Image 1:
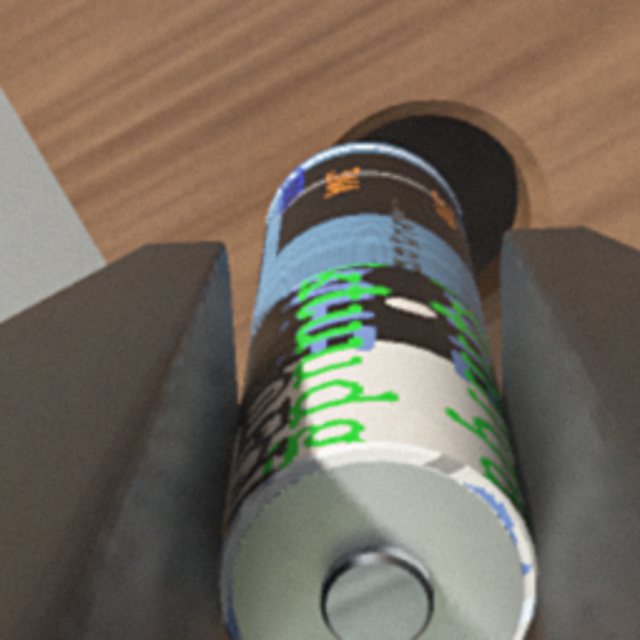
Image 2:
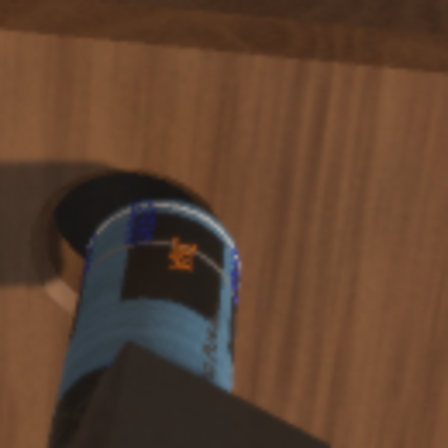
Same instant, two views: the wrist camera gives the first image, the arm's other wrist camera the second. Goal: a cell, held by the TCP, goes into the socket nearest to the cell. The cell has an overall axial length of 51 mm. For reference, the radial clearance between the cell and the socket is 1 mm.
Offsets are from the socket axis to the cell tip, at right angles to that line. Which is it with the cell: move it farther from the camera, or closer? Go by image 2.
Move it farther from the camera, 4.3 mm.
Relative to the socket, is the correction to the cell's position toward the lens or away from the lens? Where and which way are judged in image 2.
Away from the lens
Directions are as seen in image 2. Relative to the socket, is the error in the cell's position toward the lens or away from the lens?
Toward the lens
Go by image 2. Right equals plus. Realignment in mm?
-3.4 mm
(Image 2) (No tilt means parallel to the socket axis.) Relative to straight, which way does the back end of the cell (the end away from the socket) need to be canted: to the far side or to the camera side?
Far side
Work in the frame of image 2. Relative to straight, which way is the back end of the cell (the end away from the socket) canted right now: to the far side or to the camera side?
Camera side
